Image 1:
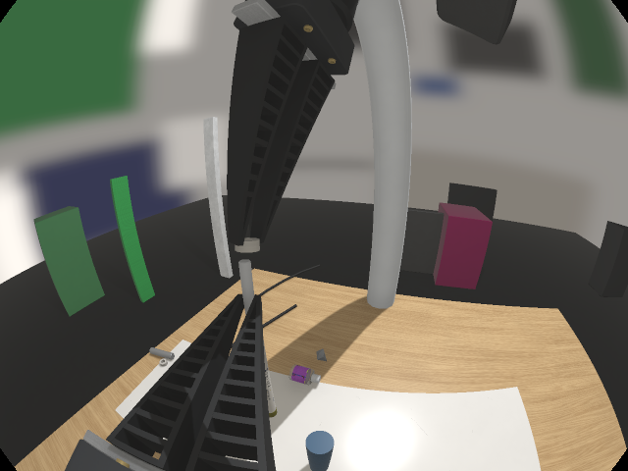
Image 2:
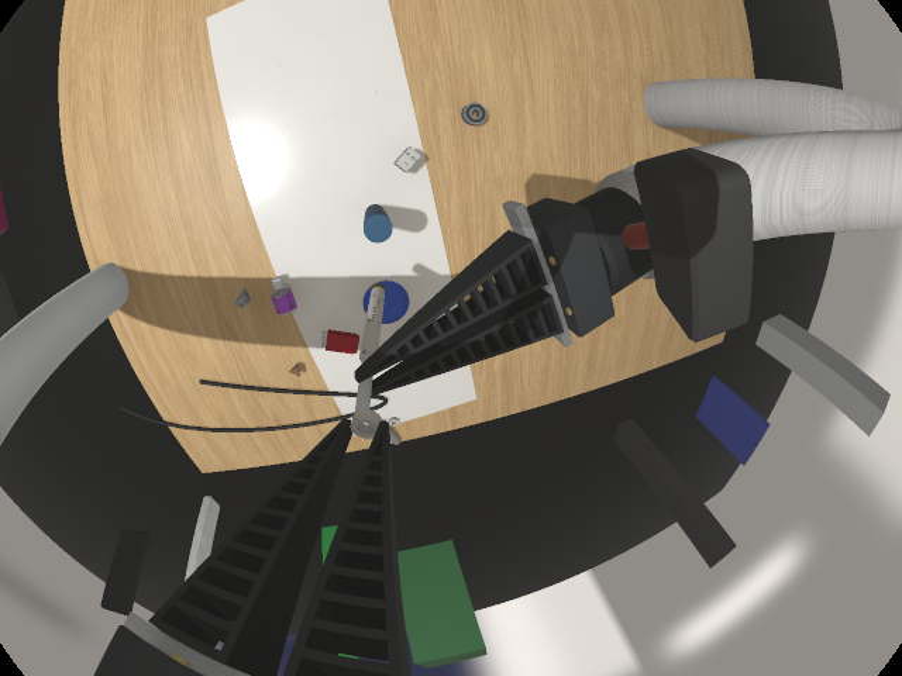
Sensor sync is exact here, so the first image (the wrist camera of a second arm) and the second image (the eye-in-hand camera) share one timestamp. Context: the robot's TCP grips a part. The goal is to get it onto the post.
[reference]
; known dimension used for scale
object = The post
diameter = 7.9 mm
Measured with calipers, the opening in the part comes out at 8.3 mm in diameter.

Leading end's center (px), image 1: x=247, y=250
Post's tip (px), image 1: x=244, y=260
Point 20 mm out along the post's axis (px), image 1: x=241, y=229
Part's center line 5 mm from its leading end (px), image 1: x=247, y=241
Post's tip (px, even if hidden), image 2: x=361, y=417
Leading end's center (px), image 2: x=367, y=419
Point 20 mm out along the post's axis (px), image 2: x=358, y=447
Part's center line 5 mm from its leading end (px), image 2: x=365, y=426
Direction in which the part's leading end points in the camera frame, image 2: [-0.02, -0.55, 0.84]
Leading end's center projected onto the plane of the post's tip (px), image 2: x=368, y=406
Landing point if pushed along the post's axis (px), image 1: x=248, y=265
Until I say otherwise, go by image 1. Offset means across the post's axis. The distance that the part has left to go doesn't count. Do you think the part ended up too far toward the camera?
Yes
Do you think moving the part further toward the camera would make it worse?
Yes
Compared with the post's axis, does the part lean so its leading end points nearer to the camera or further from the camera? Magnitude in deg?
Nearer, 4 degrees
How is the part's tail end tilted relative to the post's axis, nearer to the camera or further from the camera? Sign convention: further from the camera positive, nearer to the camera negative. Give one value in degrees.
4
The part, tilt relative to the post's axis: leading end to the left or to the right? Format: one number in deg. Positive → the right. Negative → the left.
-4
